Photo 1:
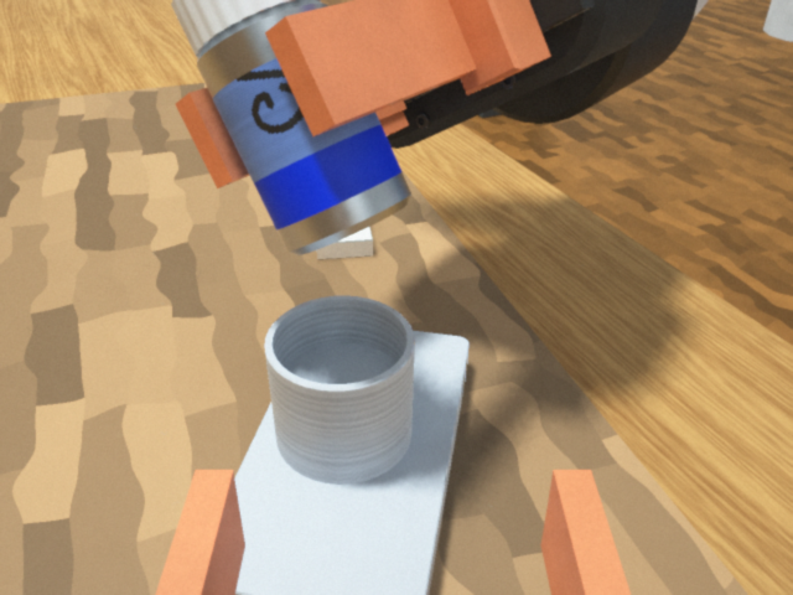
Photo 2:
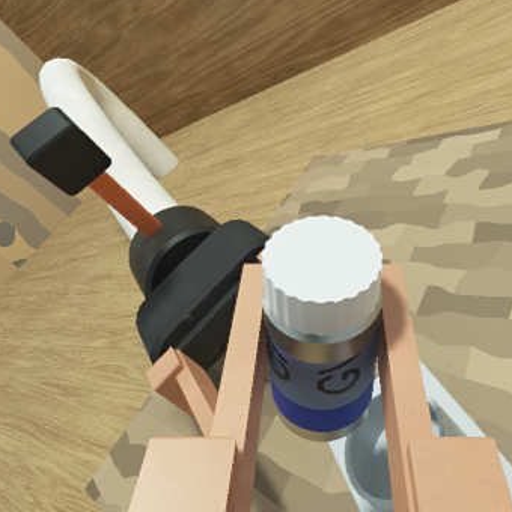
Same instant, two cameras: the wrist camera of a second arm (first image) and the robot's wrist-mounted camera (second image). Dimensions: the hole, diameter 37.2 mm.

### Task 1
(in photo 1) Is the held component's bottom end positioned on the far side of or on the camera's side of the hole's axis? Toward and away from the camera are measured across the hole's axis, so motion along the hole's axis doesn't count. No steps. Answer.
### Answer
camera's side

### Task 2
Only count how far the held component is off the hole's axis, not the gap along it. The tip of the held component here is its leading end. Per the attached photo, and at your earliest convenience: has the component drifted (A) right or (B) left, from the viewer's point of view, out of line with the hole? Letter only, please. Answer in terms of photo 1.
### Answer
A

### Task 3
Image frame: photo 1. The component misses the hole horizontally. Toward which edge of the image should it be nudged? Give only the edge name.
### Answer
left

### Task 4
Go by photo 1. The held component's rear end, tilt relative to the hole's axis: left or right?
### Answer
left

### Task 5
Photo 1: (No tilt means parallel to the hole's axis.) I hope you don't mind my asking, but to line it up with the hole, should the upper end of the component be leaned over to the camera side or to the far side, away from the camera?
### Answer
Camera side

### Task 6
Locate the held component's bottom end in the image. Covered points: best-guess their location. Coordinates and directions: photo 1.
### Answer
x=352, y=229

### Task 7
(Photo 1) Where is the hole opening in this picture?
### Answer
x=340, y=338

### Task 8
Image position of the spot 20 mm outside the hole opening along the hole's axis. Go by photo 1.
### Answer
x=337, y=278

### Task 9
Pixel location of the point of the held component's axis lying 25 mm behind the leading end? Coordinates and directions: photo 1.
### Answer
x=307, y=132

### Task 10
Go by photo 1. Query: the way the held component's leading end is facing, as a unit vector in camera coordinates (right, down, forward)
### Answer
[0.41, 0.89, 0.18]

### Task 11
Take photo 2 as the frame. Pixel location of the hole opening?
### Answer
x=391, y=439

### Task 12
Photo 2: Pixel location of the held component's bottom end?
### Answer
x=322, y=392

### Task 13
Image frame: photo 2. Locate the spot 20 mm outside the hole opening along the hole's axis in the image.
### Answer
x=362, y=411

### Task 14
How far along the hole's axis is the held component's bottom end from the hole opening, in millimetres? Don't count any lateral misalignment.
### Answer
36.8 mm

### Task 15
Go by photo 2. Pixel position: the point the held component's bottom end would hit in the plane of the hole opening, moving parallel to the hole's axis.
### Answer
x=378, y=444

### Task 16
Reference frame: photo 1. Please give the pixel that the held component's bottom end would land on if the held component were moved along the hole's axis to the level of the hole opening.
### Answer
x=355, y=346

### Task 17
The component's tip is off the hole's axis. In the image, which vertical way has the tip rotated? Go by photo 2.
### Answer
Down

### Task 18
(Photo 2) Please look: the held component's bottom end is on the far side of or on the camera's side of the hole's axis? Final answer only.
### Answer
far side
